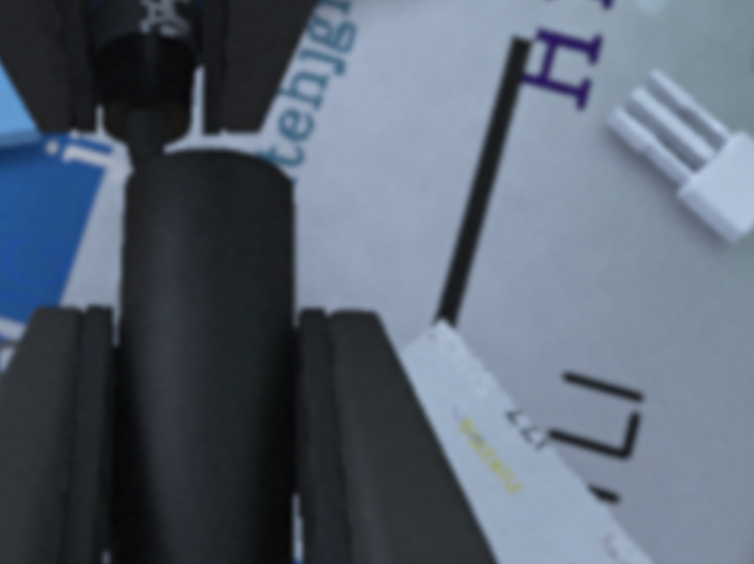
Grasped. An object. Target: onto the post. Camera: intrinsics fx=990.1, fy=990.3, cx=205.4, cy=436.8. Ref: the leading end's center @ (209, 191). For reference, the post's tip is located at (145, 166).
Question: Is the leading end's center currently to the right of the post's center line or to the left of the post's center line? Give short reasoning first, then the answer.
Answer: Leading end at (209, 191), post at (145, 166)
Gap along the axis ≈ 8.2 mm
Pushed straight on, it lands at (209, 115)
Its miss has a component of 63.1 px to the right
Scale that way ≈ 9.57 px/mm
Offset = 63.1 / 9.57 = 6.6 mm
Final answer: right
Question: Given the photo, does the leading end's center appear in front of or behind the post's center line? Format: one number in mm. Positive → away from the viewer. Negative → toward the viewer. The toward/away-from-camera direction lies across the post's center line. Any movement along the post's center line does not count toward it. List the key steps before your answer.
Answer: Leading end at (209, 191), post at (145, 166)
Gap along the axis ≈ 8.2 mm
Pushed straight on, it lands at (209, 115)
Its miss has a component of 51.1 px toward the viewer
Scale that way ≈ 5.1 px/mm
Offset = 51.1 / 5.1 = 10.0 mm
Final answer: -10.0
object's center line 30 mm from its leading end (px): (203, 492)
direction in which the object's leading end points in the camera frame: [0.02, -0.97, 0.26]
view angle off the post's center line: 61°
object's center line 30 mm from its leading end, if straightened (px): (210, 492)
